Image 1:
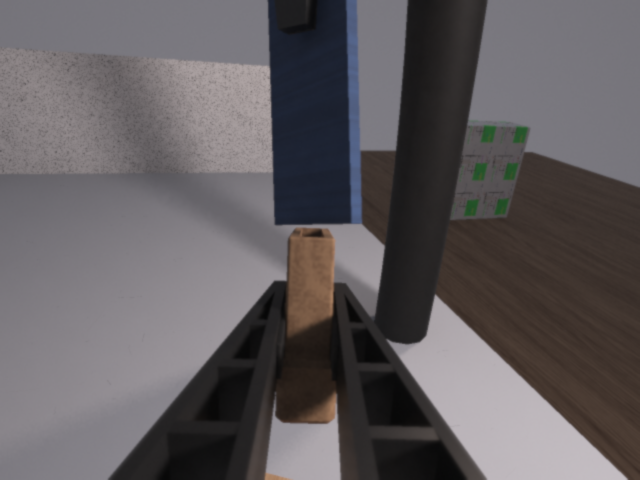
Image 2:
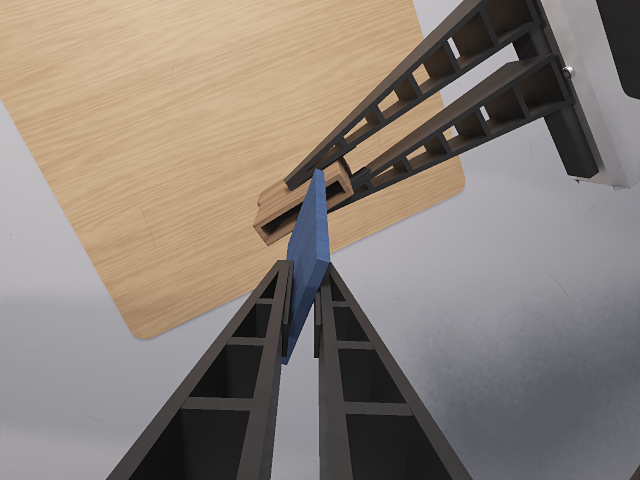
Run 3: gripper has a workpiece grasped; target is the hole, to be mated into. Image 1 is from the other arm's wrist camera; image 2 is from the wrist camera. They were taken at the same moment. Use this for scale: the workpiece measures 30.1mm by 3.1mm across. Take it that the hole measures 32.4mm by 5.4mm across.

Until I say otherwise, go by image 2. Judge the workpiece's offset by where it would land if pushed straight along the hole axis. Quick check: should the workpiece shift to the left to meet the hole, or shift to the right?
It should shift to the left.
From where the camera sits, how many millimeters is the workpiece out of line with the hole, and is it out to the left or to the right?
1 mm, to the right
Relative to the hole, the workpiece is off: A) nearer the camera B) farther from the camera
A
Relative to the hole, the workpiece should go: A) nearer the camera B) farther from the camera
B
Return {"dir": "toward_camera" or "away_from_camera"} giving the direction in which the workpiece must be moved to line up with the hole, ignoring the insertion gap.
{"dir": "away_from_camera"}
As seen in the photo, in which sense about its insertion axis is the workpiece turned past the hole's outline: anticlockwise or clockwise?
anticlockwise
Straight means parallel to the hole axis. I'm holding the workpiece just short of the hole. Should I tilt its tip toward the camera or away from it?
Away from the camera.
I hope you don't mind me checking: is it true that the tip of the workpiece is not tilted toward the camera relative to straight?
No
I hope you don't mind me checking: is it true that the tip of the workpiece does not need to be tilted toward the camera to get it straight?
Yes
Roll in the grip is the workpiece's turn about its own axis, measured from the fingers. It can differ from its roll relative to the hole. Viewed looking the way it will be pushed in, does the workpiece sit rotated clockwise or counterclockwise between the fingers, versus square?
clockwise
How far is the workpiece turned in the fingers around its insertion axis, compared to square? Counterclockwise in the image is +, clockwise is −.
-16.6°
